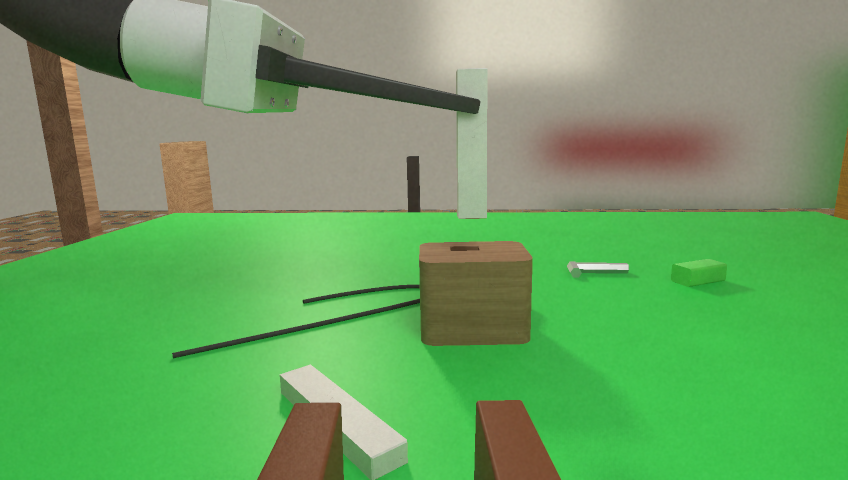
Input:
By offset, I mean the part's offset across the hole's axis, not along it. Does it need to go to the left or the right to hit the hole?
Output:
left

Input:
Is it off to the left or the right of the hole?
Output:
right

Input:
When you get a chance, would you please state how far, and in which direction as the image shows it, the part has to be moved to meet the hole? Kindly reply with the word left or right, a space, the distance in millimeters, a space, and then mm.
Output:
left 4 mm

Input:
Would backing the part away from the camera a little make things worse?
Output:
No
